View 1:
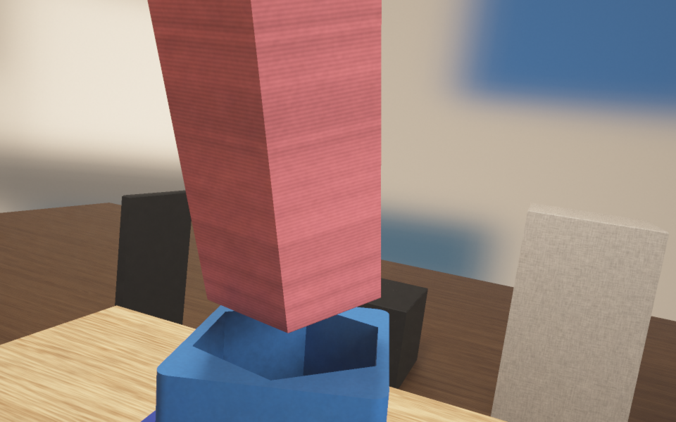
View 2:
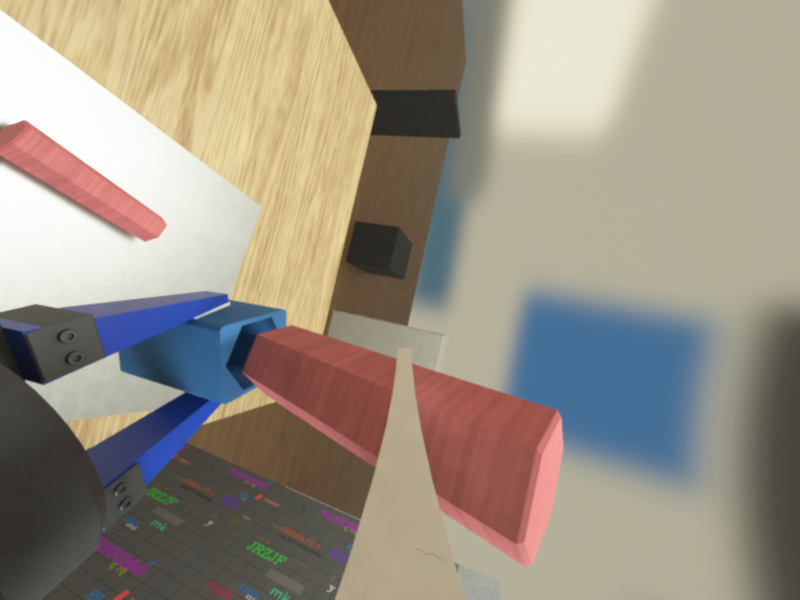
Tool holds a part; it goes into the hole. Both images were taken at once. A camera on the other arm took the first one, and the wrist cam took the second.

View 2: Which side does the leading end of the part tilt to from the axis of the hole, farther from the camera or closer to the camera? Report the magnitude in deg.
farther, 21°
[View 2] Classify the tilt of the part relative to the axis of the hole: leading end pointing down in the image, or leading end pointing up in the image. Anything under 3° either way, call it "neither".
up
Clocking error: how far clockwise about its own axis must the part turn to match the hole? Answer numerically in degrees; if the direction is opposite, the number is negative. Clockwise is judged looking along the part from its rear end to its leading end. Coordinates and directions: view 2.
4
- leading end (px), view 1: (298, 274)
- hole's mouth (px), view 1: (292, 335)
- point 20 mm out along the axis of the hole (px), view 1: (298, 245)
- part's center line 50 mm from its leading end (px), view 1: (276, 25)
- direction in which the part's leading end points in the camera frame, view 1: [0.04, 0.88, 0.48]
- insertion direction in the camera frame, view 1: [-0.07, 0.99, 0.14]
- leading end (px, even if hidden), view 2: (277, 358)
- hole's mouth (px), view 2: (258, 352)
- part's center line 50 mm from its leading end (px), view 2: (335, 386)
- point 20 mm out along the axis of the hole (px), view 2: (287, 359)
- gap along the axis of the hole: 13.9 mm
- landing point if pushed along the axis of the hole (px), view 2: (257, 353)
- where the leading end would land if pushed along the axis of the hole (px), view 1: (294, 336)
